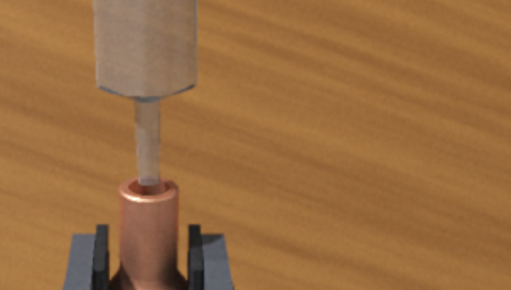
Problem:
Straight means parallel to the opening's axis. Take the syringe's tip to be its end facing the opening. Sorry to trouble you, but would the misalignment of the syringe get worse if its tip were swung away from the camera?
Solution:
No
